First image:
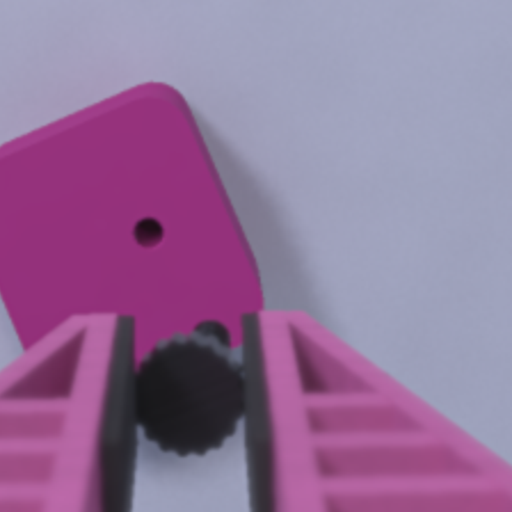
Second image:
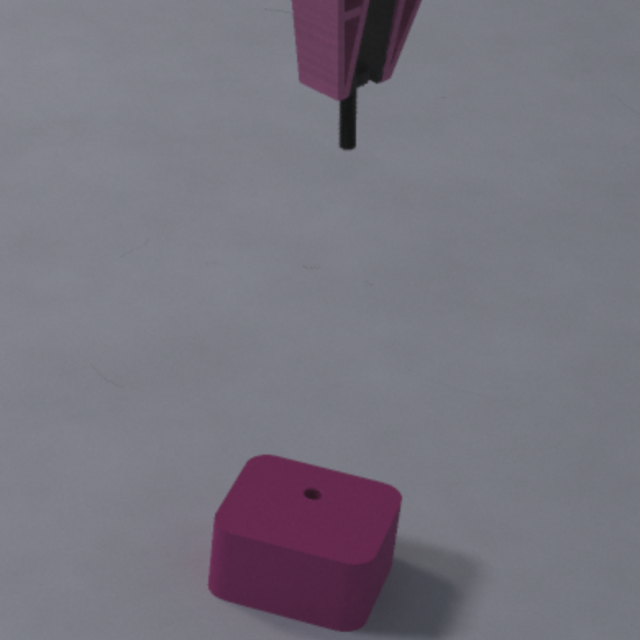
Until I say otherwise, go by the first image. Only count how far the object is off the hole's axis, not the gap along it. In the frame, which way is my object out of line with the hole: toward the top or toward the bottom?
top

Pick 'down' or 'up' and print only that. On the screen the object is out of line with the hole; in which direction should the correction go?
down

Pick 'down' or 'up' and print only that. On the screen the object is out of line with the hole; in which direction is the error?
up

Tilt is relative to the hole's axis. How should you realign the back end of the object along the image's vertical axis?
Tilt it down

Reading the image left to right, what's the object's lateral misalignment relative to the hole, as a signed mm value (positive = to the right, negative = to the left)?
+8.8 mm

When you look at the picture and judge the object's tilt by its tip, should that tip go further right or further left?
The tip should go further left.

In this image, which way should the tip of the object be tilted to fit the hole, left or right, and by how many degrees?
Left, 6 degrees

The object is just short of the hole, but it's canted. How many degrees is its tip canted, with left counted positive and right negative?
-6°
